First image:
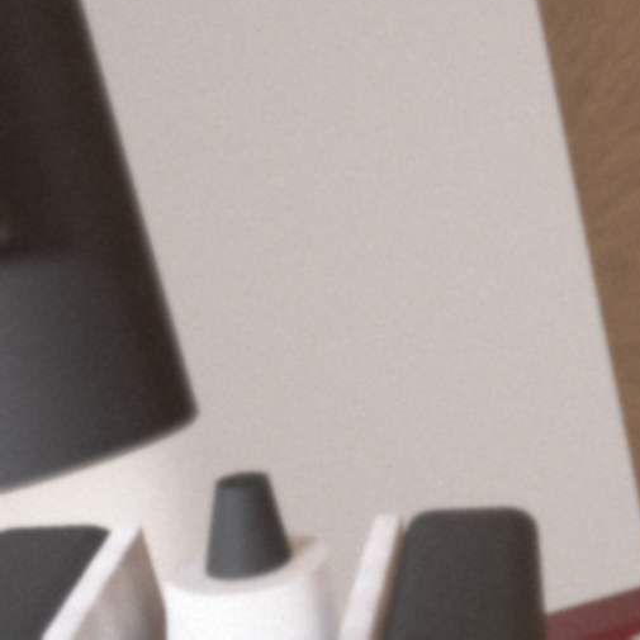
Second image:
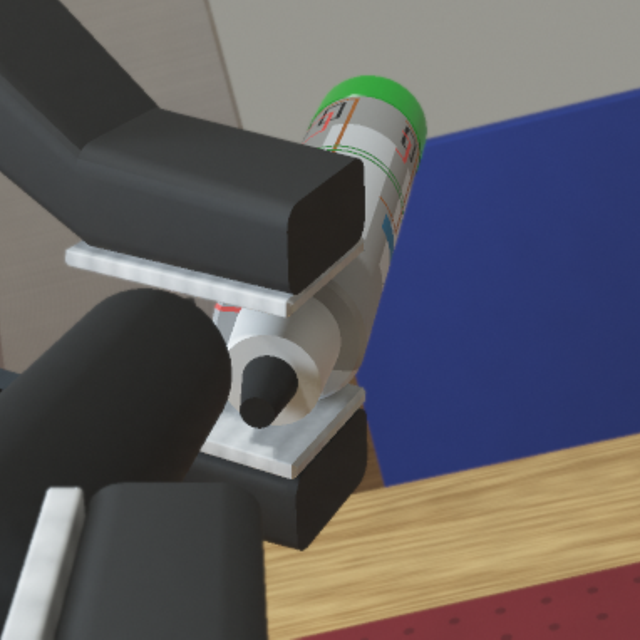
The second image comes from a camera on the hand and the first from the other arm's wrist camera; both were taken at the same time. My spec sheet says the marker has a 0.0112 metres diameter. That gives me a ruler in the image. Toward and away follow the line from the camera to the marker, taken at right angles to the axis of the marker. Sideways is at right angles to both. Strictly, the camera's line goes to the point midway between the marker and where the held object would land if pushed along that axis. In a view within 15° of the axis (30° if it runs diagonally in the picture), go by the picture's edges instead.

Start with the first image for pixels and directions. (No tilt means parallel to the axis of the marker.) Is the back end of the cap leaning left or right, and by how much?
Left, 9°

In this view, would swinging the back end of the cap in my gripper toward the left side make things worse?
Yes

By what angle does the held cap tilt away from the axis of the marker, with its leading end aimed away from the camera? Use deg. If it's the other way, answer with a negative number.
-7

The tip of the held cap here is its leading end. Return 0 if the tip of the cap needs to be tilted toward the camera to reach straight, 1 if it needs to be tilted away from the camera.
1

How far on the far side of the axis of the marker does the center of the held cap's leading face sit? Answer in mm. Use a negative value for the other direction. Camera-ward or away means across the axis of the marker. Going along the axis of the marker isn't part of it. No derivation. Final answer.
-4.7

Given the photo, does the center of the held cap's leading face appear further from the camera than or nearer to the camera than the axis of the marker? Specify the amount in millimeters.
4.7 mm nearer

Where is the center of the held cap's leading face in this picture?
(63, 458)

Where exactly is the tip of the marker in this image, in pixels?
(242, 479)

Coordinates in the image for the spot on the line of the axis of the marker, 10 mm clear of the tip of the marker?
(229, 330)

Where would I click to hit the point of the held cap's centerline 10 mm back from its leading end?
(12, 288)

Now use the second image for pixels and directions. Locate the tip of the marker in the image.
(257, 413)

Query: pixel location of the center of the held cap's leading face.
(150, 368)

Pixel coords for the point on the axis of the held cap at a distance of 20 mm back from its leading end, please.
(78, 458)

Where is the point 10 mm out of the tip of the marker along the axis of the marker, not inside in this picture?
(231, 476)

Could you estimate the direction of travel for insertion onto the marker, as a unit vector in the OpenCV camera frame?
[0.18, -0.35, 0.92]

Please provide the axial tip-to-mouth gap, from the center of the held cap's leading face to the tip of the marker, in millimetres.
4.5

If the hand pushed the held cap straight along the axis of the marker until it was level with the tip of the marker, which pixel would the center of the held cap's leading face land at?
(165, 343)

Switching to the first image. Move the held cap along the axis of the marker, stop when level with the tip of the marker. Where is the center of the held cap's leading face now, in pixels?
(71, 534)
